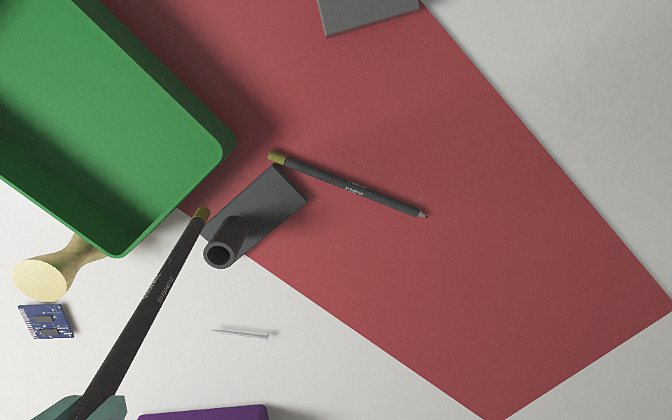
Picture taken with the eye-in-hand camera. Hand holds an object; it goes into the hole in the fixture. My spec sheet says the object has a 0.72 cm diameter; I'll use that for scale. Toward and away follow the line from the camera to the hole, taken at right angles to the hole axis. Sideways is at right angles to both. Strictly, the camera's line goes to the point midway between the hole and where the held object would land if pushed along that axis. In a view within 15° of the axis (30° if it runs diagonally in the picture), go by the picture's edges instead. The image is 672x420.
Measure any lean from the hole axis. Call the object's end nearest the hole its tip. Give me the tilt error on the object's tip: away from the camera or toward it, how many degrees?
Toward the camera, 4°
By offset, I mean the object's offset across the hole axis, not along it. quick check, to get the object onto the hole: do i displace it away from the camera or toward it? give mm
away from the camera, 24.9 mm
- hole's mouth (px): [219, 255]
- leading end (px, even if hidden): [204, 211]
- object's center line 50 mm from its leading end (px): [171, 268]
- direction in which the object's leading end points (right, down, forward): [-0.08, -0.49, 0.87]
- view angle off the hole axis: 34°
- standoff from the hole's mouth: 7.3 mm
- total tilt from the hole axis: 7°
